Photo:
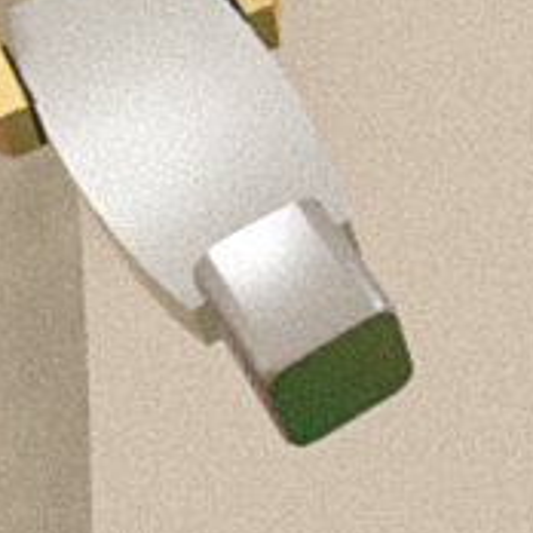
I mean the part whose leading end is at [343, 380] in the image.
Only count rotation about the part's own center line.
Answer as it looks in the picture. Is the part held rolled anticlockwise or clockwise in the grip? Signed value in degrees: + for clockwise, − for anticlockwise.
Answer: -6.7
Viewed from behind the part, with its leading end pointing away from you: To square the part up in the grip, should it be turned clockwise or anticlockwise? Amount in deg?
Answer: 6.7° anticlockwise
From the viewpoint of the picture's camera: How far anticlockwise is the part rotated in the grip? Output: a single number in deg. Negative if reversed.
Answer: 6.7
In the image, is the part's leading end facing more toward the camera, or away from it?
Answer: Toward
